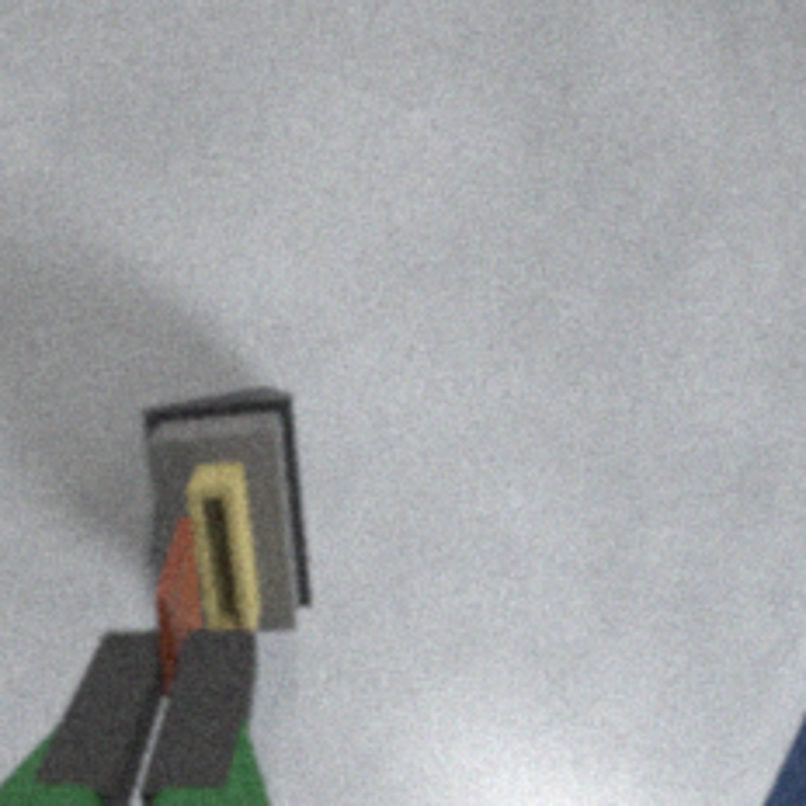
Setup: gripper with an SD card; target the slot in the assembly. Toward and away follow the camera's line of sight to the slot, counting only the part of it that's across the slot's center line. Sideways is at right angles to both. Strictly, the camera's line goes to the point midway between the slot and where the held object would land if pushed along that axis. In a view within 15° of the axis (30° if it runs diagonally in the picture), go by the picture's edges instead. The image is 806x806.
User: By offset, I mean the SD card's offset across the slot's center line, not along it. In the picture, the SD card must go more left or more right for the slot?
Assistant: More right
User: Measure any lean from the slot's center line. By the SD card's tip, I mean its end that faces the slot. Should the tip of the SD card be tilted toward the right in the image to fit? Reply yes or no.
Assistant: yes
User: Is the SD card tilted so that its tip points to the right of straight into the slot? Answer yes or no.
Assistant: no
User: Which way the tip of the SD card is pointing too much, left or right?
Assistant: It points too much to the left.
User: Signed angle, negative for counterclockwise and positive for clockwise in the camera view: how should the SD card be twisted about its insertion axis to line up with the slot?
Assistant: -4°
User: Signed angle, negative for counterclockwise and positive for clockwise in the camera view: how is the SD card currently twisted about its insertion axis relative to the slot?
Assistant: 4°
